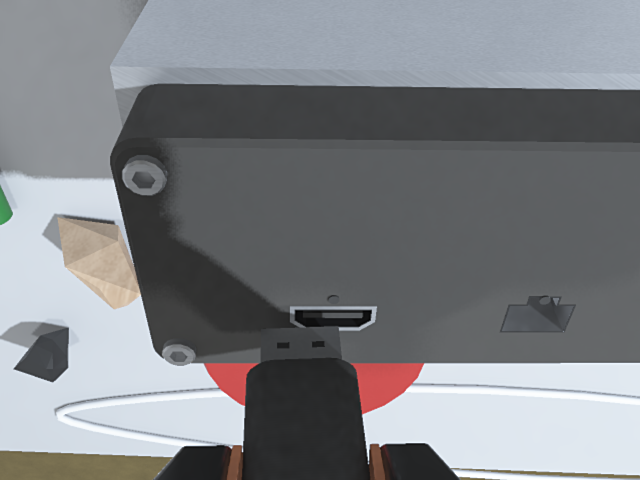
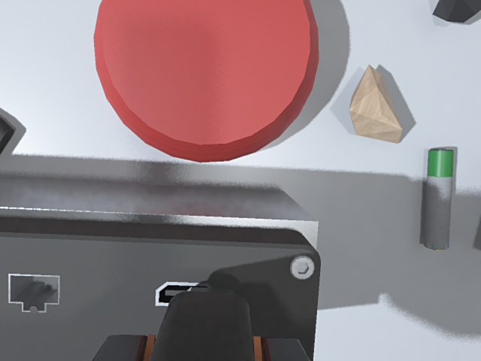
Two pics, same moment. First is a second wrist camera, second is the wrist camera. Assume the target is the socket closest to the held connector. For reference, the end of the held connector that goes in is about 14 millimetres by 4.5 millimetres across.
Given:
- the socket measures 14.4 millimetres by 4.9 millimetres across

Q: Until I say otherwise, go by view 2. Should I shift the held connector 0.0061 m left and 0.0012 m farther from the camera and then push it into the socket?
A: No. Tilt the held connector's rear end 2° right, pivoting on its tip. Then make that move, and slide it straight in.
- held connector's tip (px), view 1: [300, 334]
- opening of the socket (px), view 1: [332, 318]
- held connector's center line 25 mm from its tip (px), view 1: [305, 460]
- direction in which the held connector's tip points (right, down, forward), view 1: [-0.06, -0.64, 0.76]
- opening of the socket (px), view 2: [186, 294]
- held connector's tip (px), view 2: [210, 296]
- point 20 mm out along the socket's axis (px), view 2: [181, 328]
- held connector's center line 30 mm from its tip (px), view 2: [203, 354]
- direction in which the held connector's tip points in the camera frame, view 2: [-0.02, -0.11, 0.99]
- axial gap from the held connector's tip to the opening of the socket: 0.0032 m
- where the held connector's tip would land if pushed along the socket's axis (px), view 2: [210, 291]
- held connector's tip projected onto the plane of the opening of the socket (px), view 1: [300, 321]

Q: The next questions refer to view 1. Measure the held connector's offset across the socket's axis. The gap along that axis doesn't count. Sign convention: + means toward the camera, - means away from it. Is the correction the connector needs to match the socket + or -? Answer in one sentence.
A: The correction is +.

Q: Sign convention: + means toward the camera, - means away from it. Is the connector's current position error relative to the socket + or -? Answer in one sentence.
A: The error is -.
